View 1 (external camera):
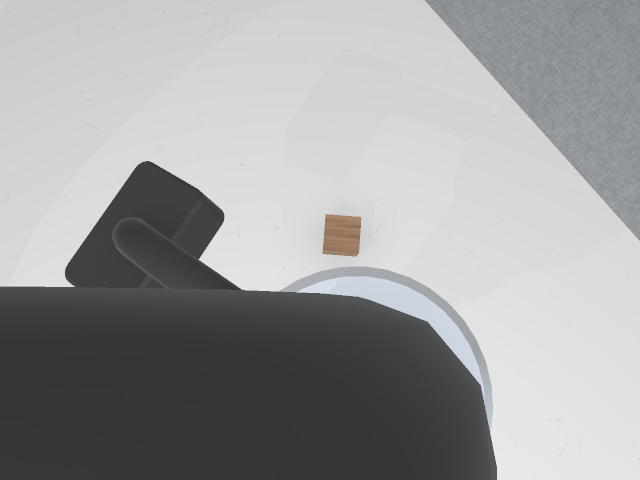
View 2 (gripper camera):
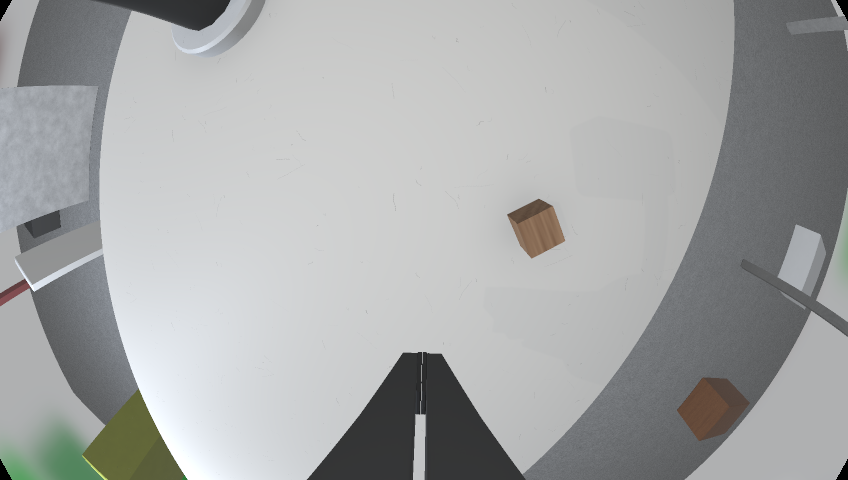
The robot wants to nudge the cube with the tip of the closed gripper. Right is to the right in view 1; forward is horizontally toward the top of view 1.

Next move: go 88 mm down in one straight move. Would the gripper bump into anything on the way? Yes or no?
No
